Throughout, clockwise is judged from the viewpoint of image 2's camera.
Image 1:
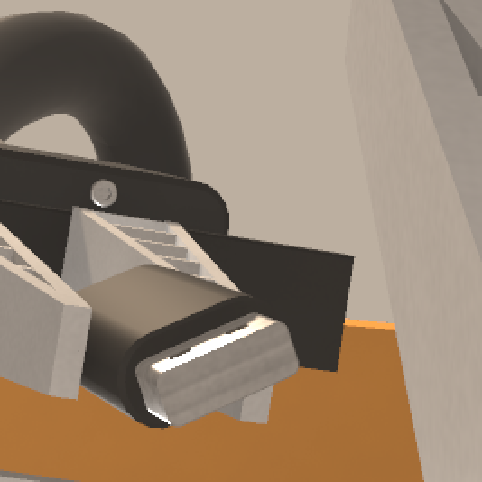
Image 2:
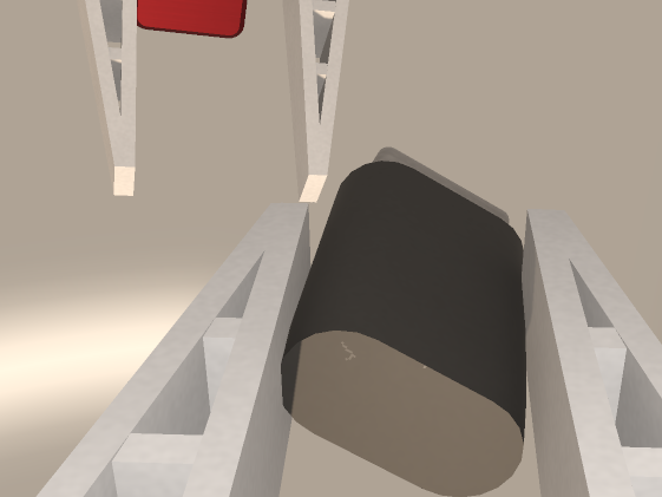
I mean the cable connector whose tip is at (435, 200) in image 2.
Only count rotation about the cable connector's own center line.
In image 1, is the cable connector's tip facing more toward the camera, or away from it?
toward
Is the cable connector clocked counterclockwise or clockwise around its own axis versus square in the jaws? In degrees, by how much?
29° clockwise
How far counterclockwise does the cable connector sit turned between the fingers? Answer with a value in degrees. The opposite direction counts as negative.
-29
